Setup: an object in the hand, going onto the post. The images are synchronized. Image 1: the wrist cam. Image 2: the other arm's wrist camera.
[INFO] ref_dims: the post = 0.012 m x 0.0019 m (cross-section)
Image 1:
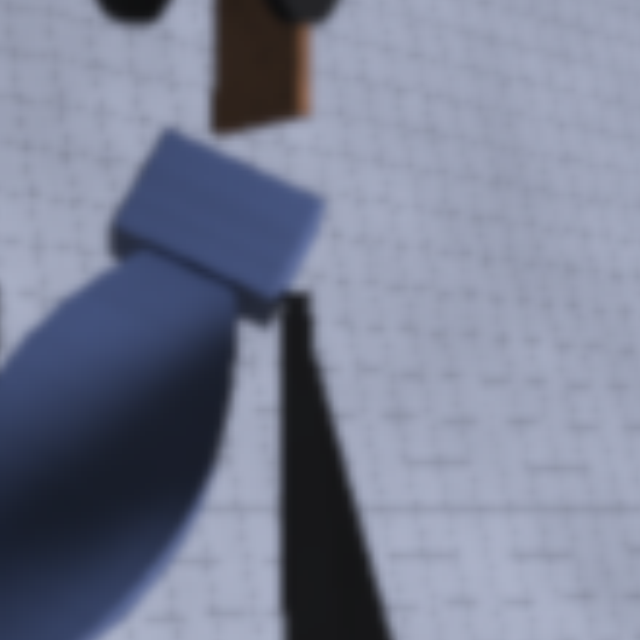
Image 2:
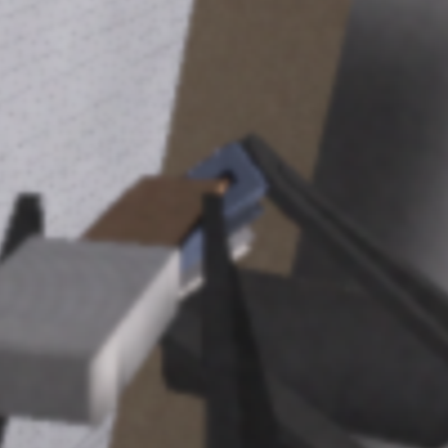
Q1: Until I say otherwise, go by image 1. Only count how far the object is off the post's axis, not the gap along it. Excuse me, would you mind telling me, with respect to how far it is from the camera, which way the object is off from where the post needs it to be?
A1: Too near the camera
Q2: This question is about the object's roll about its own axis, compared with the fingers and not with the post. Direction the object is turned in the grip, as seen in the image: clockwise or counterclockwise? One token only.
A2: clockwise
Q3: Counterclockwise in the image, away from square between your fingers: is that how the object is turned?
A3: No
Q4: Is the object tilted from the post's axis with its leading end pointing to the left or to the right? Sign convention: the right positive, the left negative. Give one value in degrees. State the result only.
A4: 25
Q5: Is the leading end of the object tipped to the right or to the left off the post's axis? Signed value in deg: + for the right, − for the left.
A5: 25
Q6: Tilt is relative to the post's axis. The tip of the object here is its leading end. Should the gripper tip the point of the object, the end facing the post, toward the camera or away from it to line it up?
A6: Toward the camera
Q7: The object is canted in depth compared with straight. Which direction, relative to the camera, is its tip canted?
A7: Away from the camera
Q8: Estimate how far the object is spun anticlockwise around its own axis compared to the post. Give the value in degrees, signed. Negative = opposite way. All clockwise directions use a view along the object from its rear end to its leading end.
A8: -39
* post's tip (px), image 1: x=259, y=125
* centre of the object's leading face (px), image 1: x=243, y=179
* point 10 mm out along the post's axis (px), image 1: x=259, y=215
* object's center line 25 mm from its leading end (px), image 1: x=134, y=379
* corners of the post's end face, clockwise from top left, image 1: x=210, y=133, x=299, y=112, x=310, y=117, x=221, y=137
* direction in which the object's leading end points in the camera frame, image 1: [0.43, -0.80, 0.41]
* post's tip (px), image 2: x=183, y=184
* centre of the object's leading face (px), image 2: x=199, y=198
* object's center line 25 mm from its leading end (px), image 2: x=194, y=221
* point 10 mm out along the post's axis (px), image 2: x=198, y=166
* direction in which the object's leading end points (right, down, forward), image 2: [0.03, -0.19, -0.98]
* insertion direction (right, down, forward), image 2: [-0.22, 0.22, -0.95]
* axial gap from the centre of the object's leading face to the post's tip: 7.1 mm
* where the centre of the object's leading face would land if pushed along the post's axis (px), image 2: x=188, y=211
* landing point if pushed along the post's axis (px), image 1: x=243, y=114
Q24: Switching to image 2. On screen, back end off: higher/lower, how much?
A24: Lower, 24°
